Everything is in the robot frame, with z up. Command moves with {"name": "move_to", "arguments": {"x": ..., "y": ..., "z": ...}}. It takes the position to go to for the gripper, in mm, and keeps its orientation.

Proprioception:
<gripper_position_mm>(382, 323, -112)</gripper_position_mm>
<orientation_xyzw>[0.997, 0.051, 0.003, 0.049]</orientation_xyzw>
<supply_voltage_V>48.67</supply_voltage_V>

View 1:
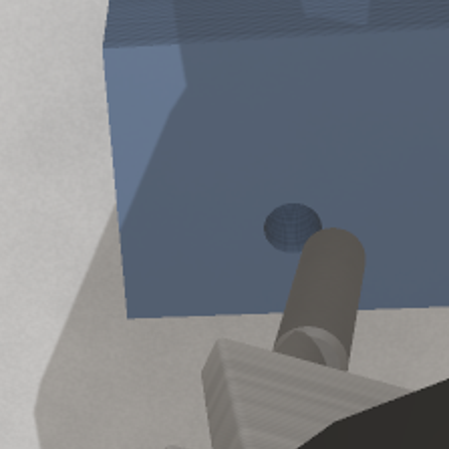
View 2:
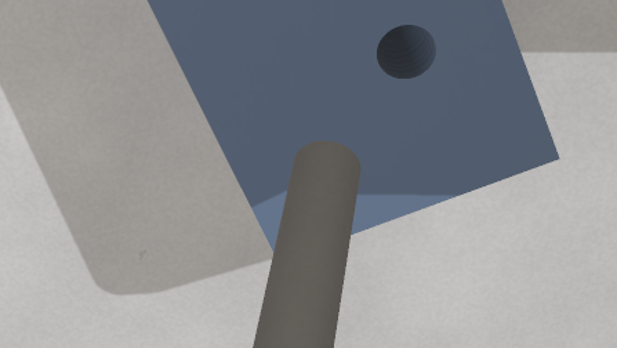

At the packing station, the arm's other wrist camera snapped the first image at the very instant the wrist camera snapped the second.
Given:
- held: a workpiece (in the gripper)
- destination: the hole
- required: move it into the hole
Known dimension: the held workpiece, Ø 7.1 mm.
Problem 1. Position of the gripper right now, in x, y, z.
(382, 323, -112)
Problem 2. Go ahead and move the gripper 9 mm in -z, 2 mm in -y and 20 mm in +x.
{"name": "move_to", "arguments": {"x": 402, "y": 321, "z": -121}}
